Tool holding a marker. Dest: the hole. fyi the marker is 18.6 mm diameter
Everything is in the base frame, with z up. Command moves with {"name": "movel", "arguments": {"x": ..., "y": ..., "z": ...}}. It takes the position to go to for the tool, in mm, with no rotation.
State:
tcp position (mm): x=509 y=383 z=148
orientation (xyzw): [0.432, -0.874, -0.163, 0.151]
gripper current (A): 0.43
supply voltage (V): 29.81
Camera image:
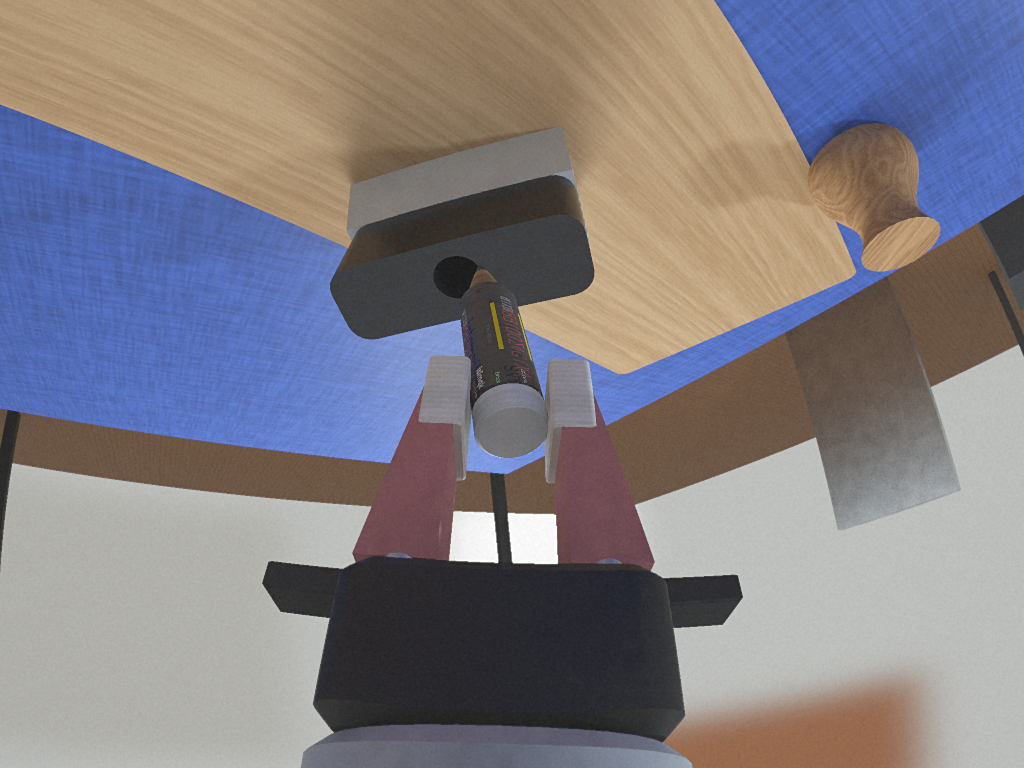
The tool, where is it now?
x=509 y=383 z=148
